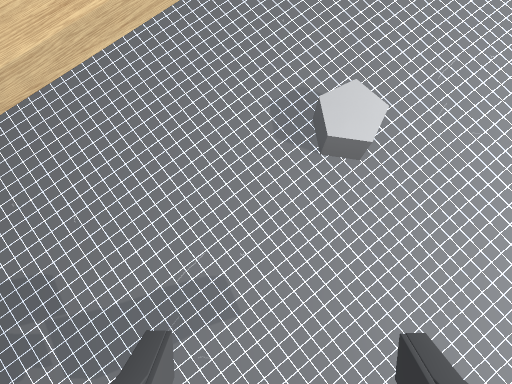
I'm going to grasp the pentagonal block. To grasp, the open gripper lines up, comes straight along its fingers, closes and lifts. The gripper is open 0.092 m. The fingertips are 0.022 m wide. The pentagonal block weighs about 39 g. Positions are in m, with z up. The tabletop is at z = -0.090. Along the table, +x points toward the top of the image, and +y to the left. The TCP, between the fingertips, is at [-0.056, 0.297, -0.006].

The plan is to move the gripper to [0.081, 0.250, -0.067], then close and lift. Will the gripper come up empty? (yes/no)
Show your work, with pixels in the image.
Open fingertips: [276, 119] and [416, 119]
Their height above the table: 0.023 m
Way in: clear.
The fingers overlap it by 0.018 m from their tips.
Width at the pads: 0.043 m
Once gripped, the pads press on it about 5° from head-on.
Weight: about 39 g
Center of mass: [347, 122]
The pads can hold that.
Answer: no

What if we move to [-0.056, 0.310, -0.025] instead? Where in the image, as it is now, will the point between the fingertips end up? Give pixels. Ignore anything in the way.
[254, 349]

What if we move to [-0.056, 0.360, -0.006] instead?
[134, 354]
